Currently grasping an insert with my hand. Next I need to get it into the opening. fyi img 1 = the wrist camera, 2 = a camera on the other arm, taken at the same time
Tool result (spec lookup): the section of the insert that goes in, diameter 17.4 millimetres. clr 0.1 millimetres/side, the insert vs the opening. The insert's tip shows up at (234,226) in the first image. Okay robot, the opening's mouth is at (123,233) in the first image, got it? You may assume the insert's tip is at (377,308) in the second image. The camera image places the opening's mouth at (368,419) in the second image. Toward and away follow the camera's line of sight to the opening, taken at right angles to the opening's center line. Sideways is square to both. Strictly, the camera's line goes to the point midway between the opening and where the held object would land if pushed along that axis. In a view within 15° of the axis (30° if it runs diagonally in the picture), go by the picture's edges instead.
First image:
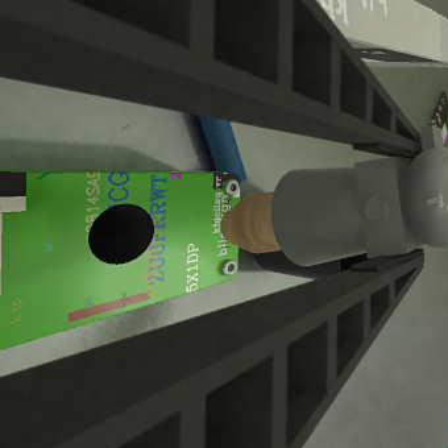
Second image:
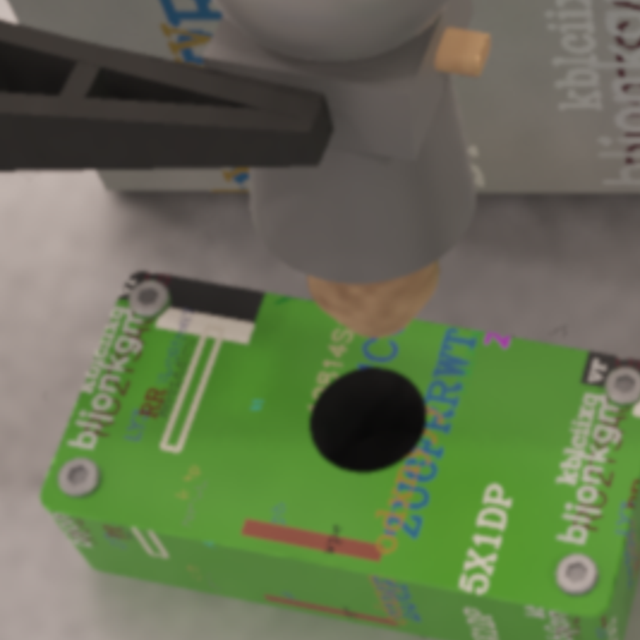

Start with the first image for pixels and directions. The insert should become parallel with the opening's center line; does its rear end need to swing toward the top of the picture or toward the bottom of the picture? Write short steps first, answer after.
Tip at (234,226)
50 mm back along its center line: (396,204)
If it were straight, that would be at (395,236)
The difference has a component of 32.3 px toward the top of the picture
At about 3.55 px/mm, that's 32.3 / 3.55 = 9.1 mm
Its rear end leans asin(9.1 / 50) = 10° that way, so its tip points toward the bottom of the picture
Answer: Down
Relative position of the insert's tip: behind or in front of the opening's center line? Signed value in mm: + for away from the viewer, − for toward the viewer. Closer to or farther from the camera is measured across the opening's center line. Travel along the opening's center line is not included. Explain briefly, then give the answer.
The first image: tip at (234,226), opening at (123,233)
The second image: tip at (377,308), opening at (368,419)
Let g be the gap along the axis, d the offset away from the first image's camera, and s the offset downward in the first image
s ≈ -4.1 mm
In the first image it looks 23.3 mm out along the axis: 0.64 g + 0.77 d + 0.01 s = 23.3
In the second image it looks 13.7 mm out along the axis: 0.47 g - 0.64 d - 0.62 s = 13.7
Solving: g = 30.5 mm, d = 5.0 mm
Answer: 5.0
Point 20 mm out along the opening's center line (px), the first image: (184,237)
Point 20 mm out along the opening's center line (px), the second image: (344,357)
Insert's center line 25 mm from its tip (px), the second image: (362,184)
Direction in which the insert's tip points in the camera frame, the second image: [-0.05, 0.61, 0.79]
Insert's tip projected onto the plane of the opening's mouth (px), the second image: (410,407)
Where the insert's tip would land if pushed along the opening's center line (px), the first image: (144,221)
